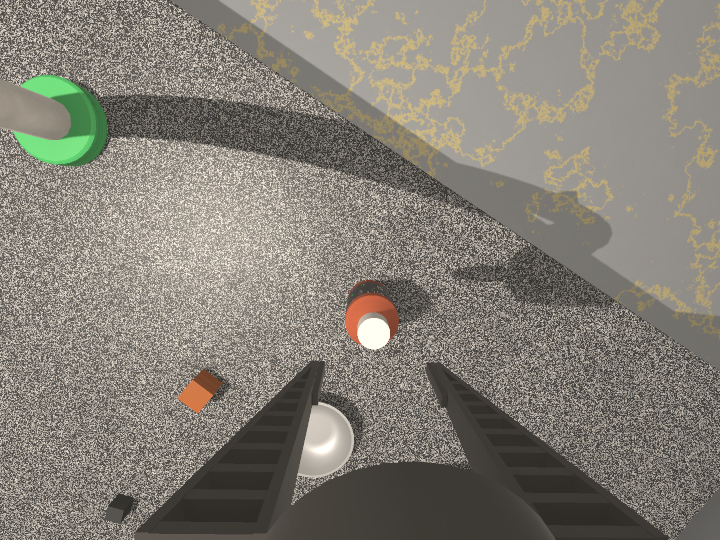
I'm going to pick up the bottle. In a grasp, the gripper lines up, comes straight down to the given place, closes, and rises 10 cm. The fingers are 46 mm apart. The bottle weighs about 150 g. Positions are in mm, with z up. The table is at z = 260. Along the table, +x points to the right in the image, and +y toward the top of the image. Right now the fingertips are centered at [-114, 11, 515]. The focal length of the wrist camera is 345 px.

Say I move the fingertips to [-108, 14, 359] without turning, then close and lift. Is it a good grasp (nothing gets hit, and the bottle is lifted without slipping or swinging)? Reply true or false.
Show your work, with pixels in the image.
Open fingertips: [347, 290] and [398, 291]
Their height above the table: 99 mm
Way in: clear.
Between the pads: nothing. They close 16 mm to the side of it.
Answer: false

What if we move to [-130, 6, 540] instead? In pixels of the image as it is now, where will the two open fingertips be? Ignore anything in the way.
[277, 406] and [397, 407]

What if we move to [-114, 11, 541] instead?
[318, 395] and [439, 396]
